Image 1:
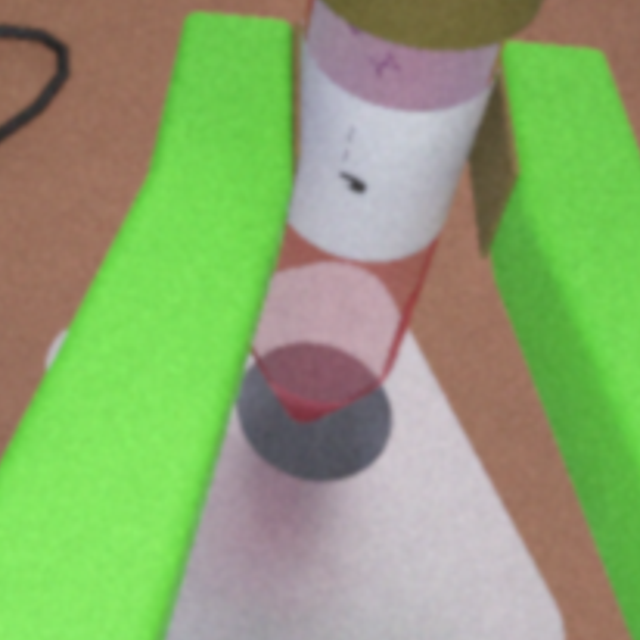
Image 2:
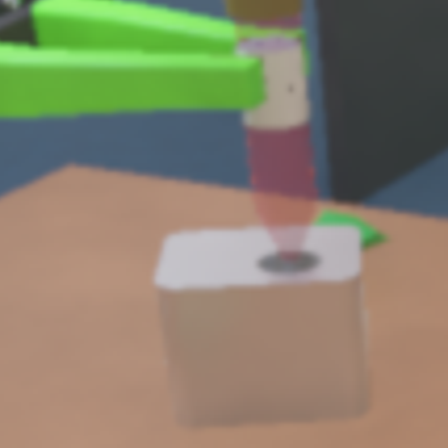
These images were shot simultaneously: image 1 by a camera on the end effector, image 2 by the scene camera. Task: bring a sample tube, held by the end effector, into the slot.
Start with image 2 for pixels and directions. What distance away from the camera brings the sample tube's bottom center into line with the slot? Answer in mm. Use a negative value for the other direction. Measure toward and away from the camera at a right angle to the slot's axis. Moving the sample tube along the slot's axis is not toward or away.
-1.3

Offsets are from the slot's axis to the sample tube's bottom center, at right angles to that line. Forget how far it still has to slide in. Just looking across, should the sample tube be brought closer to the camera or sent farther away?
closer
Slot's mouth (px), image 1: [314, 409]
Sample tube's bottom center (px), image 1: [302, 407]
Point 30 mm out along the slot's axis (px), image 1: [356, 257]
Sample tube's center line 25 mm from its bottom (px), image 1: [335, 285]
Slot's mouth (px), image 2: [289, 262]
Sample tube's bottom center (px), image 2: [291, 259]
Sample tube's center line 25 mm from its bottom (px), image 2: [282, 175]
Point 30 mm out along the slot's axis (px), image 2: [279, 160]
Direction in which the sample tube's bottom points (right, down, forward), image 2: [0.02, 0.87, 0.50]
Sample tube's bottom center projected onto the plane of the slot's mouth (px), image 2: [291, 260]
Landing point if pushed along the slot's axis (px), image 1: [302, 408]
